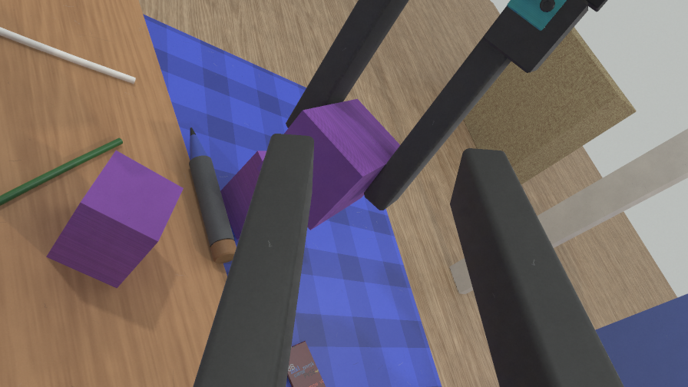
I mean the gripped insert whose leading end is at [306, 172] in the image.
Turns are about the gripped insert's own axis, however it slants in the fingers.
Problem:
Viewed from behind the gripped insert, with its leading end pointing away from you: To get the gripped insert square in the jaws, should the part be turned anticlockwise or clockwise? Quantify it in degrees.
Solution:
7° clockwise
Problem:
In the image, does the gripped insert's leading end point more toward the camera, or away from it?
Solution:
Toward
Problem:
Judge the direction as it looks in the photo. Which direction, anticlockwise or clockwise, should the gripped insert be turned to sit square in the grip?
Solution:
Anticlockwise
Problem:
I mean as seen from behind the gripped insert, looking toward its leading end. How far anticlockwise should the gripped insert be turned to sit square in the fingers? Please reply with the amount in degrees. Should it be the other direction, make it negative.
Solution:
-7
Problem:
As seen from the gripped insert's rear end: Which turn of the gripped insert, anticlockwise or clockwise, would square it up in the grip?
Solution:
Clockwise
